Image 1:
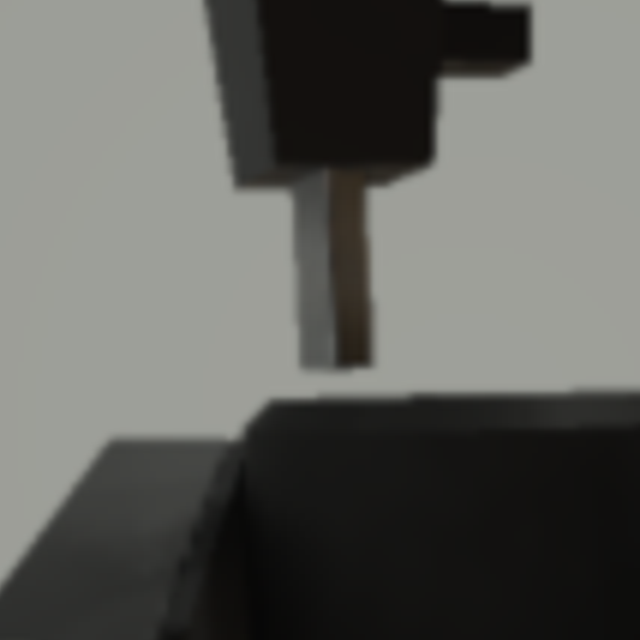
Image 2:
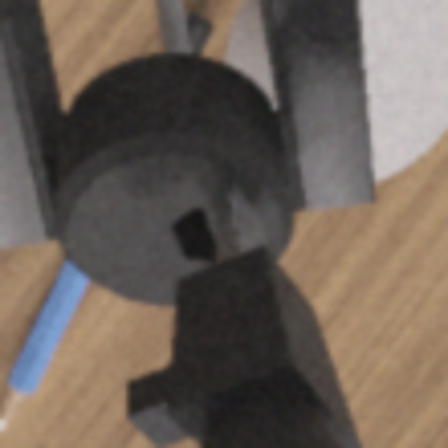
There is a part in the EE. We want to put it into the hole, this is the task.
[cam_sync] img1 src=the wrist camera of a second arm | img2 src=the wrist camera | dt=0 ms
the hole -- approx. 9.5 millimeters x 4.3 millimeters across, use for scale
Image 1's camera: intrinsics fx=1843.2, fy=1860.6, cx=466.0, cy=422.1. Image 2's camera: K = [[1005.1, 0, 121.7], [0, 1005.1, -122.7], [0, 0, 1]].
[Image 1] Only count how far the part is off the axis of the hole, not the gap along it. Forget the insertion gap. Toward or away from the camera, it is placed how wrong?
Too much toward the camera

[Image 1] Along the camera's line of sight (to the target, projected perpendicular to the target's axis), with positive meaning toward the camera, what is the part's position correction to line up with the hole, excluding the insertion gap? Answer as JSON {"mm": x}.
{"mm": -6.2}

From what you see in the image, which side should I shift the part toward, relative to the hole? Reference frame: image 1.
The right

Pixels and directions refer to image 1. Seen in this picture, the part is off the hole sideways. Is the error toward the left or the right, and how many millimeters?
Toward the left, 5.8 mm
